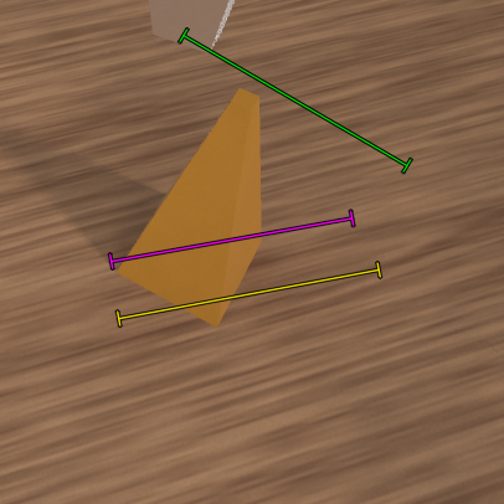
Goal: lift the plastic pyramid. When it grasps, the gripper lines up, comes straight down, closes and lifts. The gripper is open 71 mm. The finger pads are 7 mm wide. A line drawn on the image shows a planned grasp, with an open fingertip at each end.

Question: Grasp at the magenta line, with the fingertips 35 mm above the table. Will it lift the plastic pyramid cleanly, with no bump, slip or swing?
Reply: No.
